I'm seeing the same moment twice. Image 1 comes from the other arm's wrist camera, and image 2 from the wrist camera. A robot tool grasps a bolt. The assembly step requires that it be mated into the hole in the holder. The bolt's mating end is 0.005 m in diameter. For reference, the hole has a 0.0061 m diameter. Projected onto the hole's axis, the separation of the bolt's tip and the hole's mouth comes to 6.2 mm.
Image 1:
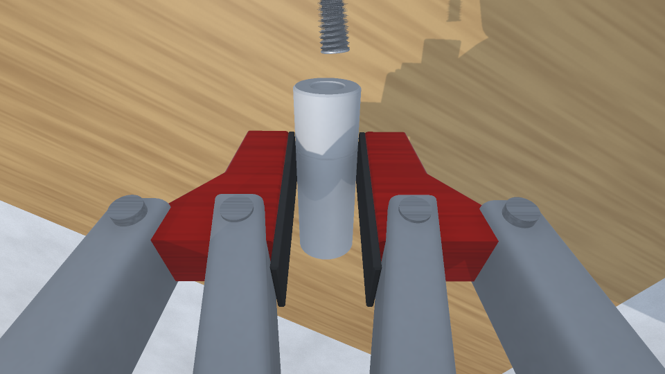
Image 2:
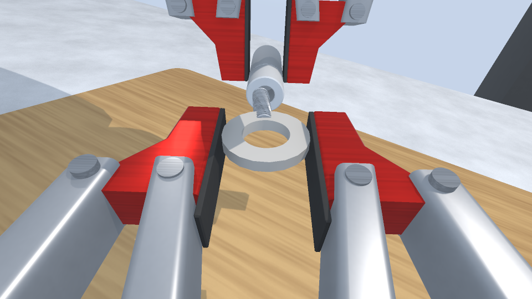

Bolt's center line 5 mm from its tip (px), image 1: [332, 18]
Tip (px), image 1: [335, 51]

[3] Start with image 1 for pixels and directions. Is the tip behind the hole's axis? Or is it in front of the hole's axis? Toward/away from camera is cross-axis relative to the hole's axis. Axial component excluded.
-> In front

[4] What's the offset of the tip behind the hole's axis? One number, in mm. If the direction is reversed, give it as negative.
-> -2.8

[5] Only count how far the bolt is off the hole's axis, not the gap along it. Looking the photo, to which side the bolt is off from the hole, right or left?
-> Right

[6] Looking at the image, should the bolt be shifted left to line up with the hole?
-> Yes
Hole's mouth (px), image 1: [327, 85]
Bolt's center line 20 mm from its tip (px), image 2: [265, 133]

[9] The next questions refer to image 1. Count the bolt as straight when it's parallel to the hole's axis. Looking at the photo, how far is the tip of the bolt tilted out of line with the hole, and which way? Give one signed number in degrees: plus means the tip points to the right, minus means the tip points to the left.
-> 5.3°

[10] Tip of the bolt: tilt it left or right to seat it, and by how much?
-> Left by 5.3°
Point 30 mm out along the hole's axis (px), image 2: [262, 148]

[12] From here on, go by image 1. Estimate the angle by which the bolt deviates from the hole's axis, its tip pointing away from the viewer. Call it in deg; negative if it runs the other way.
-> -2.7
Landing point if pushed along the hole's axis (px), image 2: [261, 86]
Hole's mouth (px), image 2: [265, 95]
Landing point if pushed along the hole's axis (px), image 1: [334, 89]
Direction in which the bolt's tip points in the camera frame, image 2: [-0.07, -0.62, 0.78]
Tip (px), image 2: [260, 94]

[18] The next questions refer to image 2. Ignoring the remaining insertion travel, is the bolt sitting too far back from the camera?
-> No.

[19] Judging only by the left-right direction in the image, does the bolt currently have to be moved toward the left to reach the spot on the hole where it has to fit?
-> No

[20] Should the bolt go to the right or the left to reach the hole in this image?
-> The right
